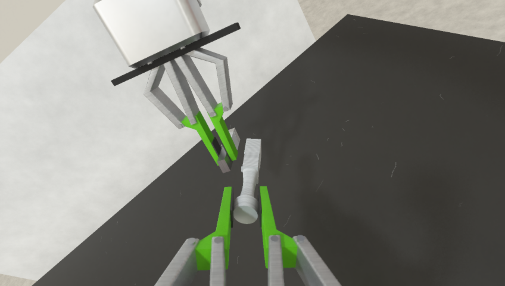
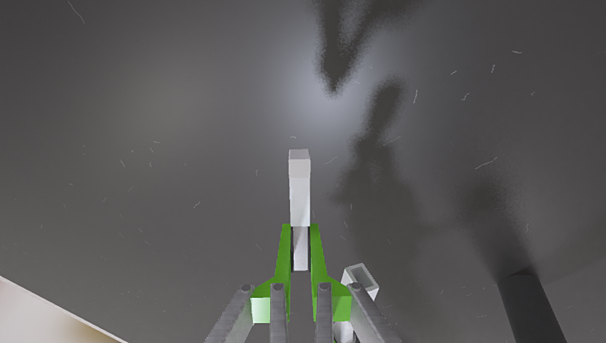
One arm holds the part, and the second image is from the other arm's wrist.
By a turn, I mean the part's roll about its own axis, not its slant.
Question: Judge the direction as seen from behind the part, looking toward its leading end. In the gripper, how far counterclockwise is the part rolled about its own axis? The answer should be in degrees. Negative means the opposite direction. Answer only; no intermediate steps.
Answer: 1.5

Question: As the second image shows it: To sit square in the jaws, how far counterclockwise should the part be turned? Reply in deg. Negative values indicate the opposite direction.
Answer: 1.5
